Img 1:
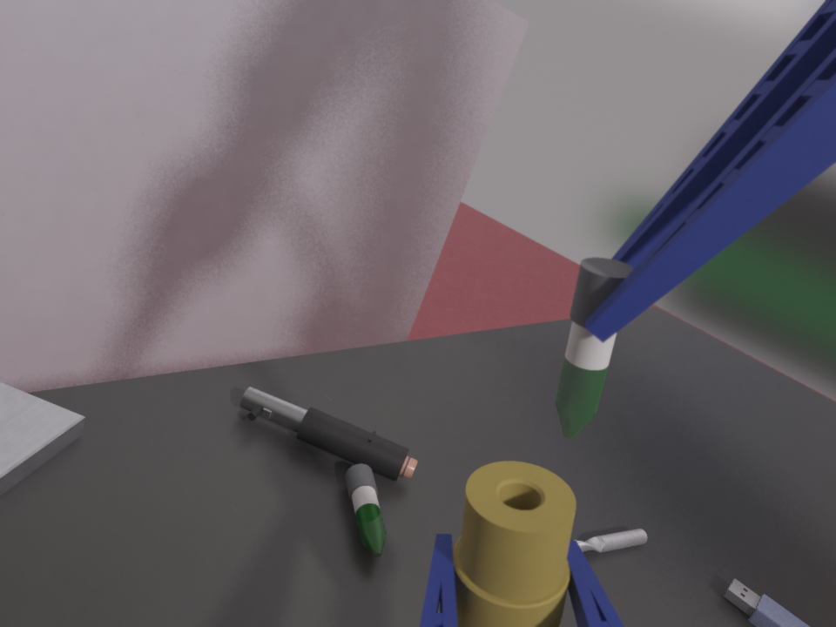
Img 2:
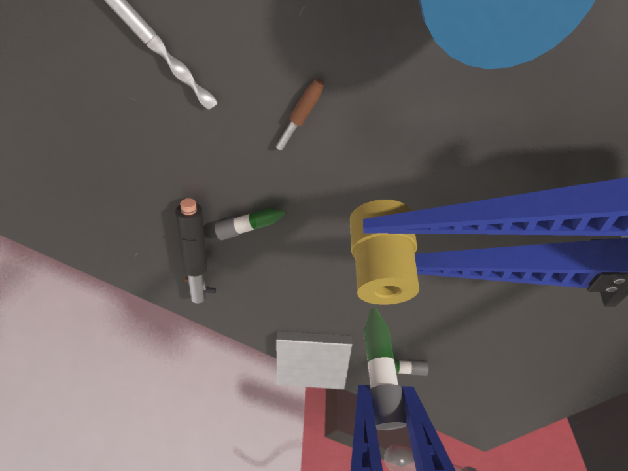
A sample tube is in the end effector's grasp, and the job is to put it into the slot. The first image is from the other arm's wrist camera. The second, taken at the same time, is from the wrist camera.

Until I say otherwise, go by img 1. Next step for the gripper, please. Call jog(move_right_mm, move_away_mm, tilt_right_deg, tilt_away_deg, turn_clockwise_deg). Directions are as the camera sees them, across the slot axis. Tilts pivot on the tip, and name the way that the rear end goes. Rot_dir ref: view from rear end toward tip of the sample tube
jog(-8.7, -9.3, -3, 3, 0)

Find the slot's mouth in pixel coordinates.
x=520, y=493

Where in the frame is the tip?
x=568, y=435

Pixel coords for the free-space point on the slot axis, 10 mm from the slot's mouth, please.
x=525, y=457

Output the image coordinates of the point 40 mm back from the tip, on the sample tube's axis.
x=606, y=276

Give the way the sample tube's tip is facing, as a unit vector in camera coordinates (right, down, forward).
[-0.09, 0.90, 0.44]

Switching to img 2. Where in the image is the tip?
x=373, y=309

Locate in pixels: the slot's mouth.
x=388, y=291

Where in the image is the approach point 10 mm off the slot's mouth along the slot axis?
x=390, y=314

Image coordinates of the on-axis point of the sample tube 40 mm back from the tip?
x=389, y=419

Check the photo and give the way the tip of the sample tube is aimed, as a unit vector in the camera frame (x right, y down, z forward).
[-0.06, -0.82, 0.57]

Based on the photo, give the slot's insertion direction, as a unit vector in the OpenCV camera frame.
[-0.01, -0.84, 0.54]

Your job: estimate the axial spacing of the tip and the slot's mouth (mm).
12.0 mm

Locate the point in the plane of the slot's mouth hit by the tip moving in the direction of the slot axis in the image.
x=371, y=280

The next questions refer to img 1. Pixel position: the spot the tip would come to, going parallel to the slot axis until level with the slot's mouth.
x=561, y=478

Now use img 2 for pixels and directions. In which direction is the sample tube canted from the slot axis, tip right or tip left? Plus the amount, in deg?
left, 3°

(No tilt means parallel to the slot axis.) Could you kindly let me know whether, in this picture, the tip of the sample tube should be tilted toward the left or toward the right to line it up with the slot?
The tip should be tilted toward the right.
